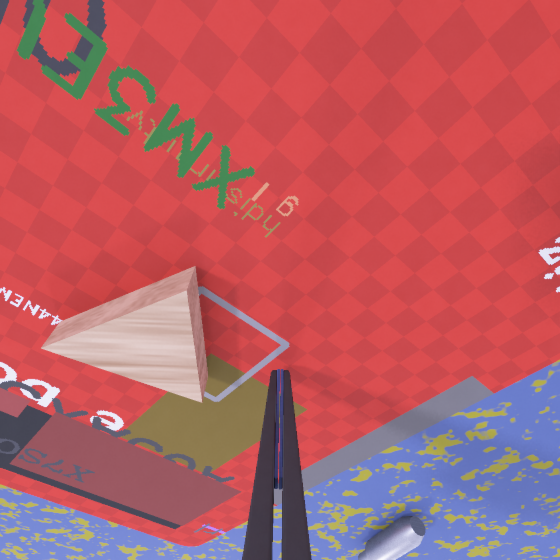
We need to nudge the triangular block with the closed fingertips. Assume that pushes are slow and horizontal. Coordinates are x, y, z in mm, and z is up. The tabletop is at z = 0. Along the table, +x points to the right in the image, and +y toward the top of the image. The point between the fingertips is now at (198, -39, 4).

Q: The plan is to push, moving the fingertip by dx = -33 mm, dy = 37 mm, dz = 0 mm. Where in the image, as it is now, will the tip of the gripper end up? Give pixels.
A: (170, 291)

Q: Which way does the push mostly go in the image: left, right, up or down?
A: left

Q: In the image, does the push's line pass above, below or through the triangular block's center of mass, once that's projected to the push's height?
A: Above it

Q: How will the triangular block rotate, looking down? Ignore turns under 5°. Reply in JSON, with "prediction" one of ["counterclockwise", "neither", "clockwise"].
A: {"prediction": "counterclockwise"}
